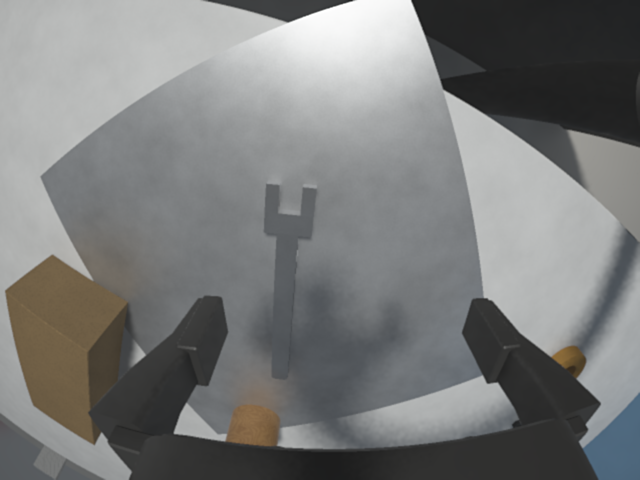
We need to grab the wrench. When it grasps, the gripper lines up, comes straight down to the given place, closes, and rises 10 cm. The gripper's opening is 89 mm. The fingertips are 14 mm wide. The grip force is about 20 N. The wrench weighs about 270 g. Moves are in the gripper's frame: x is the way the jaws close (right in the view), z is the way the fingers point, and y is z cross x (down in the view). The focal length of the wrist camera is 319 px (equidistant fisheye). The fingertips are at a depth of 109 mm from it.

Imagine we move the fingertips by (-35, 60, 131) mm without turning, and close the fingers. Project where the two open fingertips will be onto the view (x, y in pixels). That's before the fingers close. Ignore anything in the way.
(236, 275) and (346, 278)

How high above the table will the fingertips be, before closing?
6 mm

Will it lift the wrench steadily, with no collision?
Yes
